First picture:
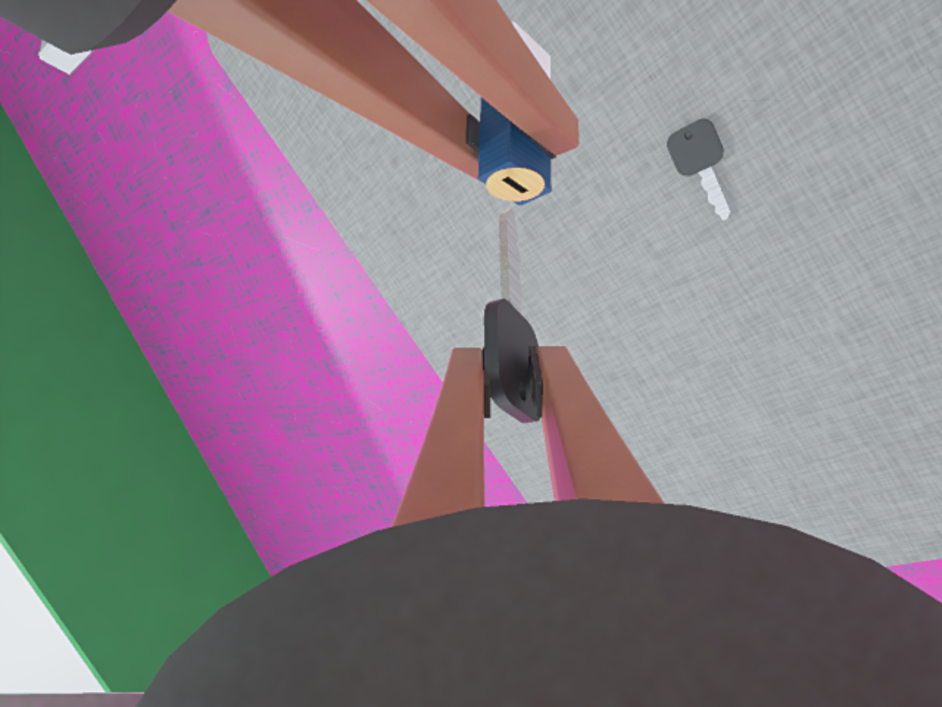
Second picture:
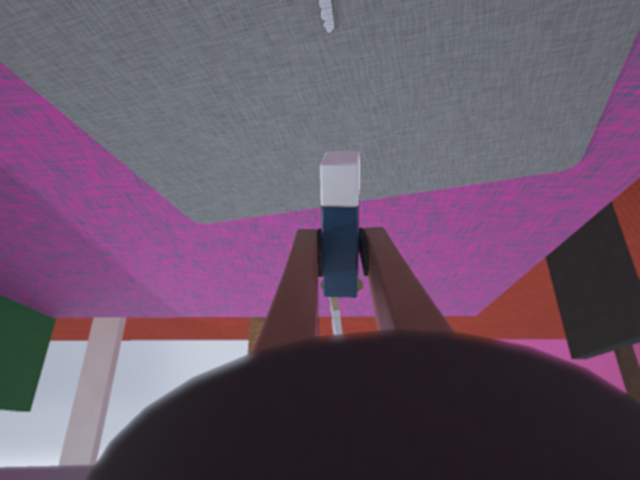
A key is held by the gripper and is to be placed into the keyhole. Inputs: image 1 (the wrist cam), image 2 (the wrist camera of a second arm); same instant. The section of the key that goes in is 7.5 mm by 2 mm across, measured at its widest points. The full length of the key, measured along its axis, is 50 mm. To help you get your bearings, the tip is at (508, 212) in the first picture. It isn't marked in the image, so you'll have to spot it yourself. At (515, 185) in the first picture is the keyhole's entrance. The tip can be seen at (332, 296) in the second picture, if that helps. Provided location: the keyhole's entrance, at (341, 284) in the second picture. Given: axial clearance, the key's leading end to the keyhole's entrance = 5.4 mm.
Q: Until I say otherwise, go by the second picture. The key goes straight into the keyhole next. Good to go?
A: Not yet. Swing the key's rear end 6° to the left and 3° further from the camera, pivoting on its tip. Twist it 17° anticlockwise, as seen from its rear end. Move the key 2.8 mm to the right and 1.5 mm nearer to the camera. Then guide it straight in.
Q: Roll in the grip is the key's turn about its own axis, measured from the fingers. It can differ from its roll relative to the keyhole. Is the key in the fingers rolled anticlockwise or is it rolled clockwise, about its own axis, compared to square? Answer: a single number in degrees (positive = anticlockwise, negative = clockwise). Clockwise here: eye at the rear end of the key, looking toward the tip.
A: 26
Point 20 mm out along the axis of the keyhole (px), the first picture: (514, 262)
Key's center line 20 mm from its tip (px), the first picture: (511, 285)
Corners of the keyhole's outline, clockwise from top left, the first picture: (500, 179), (507, 176), (529, 190), (522, 193)
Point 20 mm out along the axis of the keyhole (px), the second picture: (342, 337)
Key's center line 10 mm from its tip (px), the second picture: (336, 323)
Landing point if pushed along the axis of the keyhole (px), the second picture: (332, 281)
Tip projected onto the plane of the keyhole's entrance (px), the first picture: (509, 192)
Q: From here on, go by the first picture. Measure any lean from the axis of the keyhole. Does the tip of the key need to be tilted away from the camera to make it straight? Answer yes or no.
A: no
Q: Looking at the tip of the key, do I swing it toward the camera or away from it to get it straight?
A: Toward
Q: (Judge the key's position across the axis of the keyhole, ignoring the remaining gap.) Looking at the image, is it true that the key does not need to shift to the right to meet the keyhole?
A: No
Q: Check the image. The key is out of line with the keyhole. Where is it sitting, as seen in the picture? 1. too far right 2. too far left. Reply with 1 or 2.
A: 2
